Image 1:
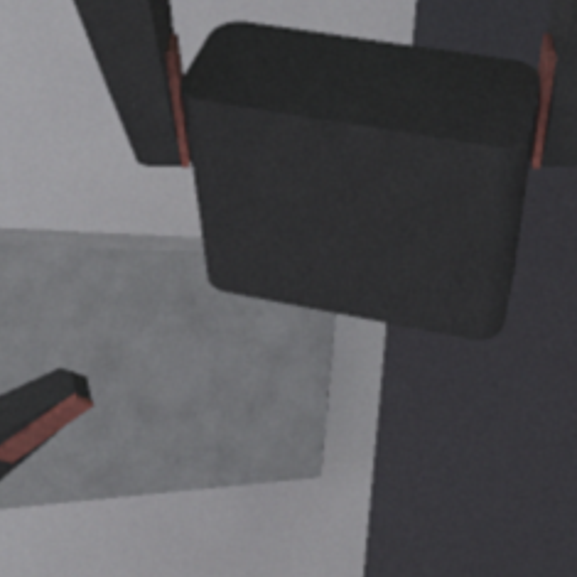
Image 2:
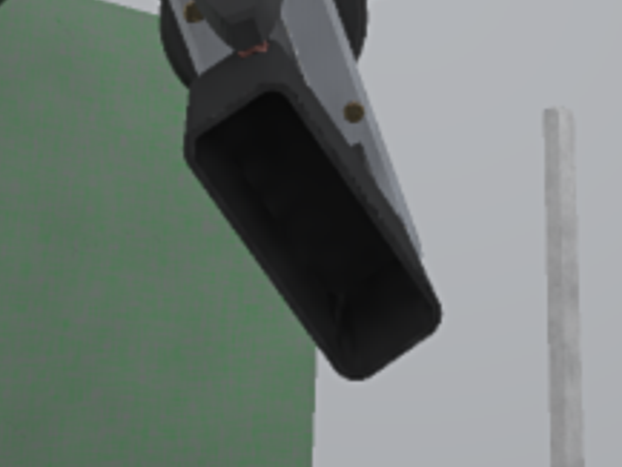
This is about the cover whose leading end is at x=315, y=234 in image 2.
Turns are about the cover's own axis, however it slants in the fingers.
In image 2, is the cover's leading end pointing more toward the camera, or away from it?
toward
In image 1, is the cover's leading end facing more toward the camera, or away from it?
away
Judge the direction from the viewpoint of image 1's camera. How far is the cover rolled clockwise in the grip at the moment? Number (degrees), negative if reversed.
14
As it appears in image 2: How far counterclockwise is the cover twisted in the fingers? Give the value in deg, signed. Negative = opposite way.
14
